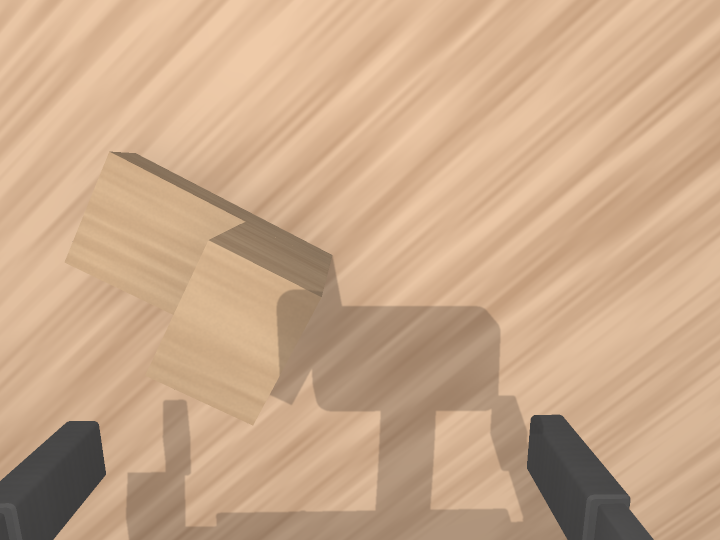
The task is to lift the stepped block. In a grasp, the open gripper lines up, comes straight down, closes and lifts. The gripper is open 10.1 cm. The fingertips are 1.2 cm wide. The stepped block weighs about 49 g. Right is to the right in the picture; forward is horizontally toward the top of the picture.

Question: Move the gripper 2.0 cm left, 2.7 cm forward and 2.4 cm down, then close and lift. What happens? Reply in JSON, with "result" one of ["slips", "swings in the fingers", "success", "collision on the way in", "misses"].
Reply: {"result": "success"}

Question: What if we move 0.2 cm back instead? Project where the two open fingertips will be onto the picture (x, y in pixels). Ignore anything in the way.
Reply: [104, 457] and [527, 451]

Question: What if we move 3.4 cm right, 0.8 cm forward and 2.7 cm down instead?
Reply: [265, 367] and [610, 363]

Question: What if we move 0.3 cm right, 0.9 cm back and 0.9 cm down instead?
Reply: [138, 461] and [525, 455]

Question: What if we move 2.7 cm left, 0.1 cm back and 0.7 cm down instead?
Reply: [12, 436] and [411, 431]
